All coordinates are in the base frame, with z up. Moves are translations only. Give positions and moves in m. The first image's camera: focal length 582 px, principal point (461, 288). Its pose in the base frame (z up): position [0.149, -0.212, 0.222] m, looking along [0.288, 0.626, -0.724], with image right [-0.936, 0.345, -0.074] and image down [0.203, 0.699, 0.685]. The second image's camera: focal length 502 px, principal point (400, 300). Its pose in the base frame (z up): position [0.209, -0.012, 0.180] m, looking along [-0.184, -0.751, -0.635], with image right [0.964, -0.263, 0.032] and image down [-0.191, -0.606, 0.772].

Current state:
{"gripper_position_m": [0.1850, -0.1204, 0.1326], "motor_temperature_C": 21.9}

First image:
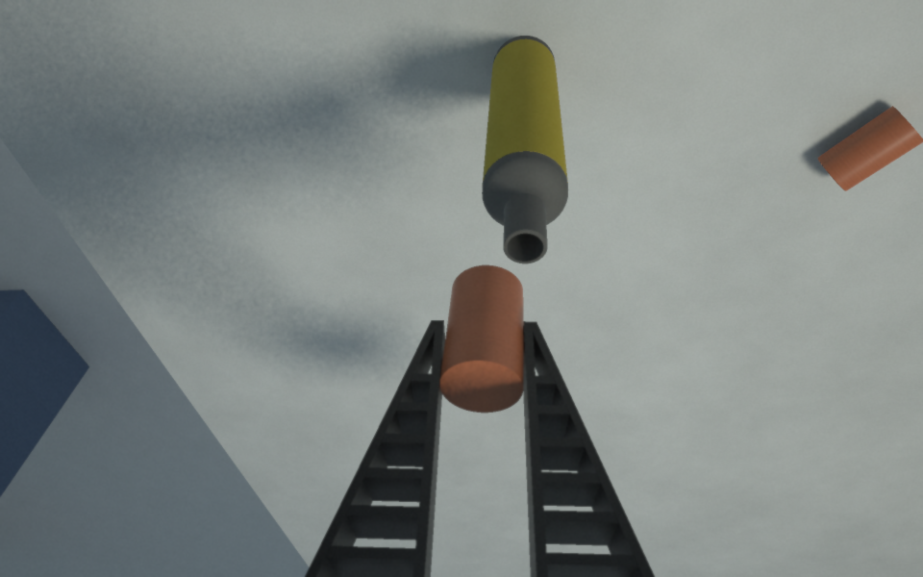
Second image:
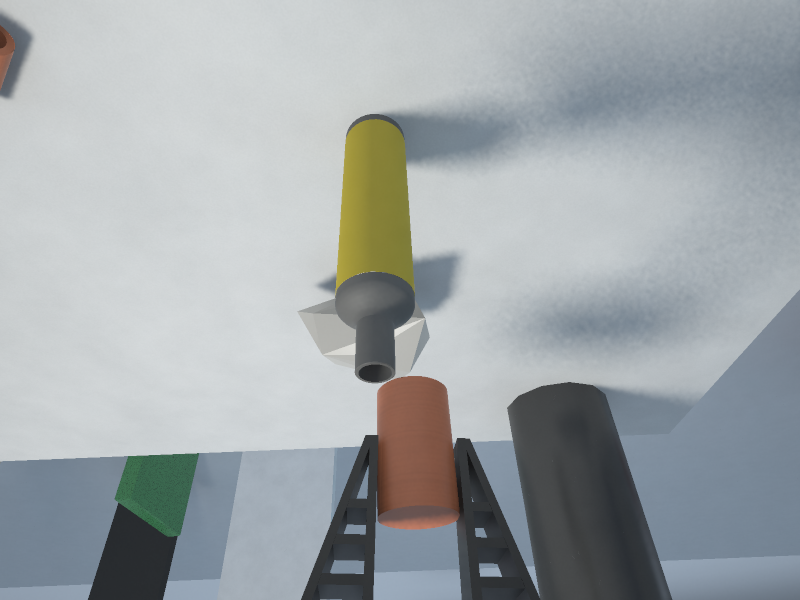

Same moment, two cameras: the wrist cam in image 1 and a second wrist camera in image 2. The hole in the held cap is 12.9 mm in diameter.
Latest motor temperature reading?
21.9 C
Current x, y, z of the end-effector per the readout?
[0.1850, -0.1204, 0.1326]
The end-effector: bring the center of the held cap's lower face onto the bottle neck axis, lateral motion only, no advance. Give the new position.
[0.1745, -0.1236, 0.1326]
